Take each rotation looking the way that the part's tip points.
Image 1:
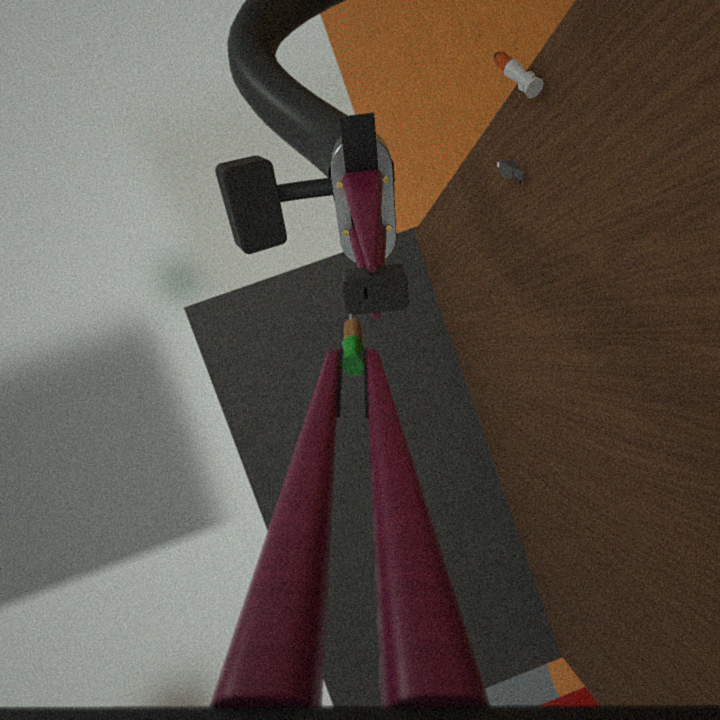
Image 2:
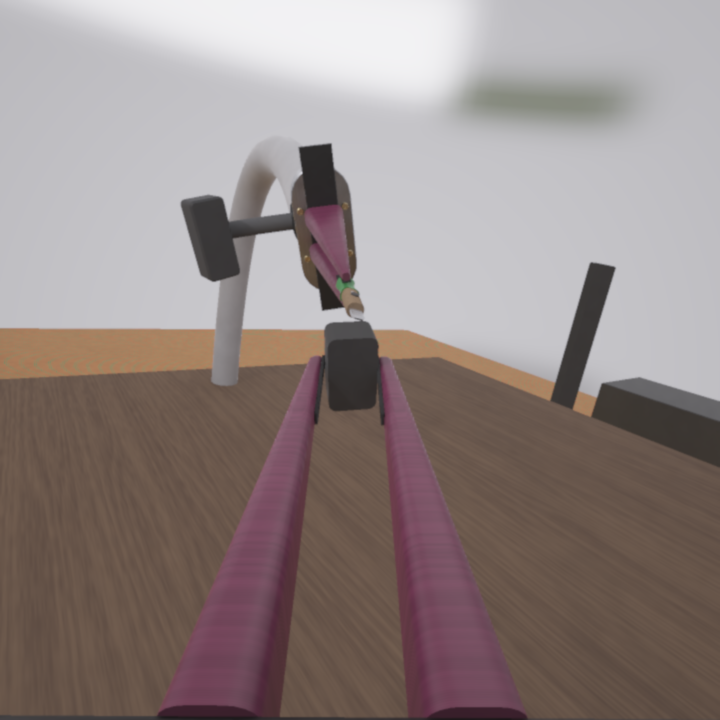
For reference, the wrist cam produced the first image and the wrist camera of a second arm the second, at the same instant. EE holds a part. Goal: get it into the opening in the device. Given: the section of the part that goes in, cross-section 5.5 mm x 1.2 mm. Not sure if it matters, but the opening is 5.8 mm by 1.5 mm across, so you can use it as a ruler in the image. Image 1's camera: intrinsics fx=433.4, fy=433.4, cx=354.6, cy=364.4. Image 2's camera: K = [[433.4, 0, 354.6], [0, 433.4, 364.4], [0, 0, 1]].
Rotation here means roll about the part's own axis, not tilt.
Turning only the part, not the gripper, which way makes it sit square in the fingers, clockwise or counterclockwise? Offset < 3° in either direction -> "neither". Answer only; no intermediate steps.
Clockwise
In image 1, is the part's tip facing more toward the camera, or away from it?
Away
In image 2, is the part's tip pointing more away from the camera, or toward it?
Toward
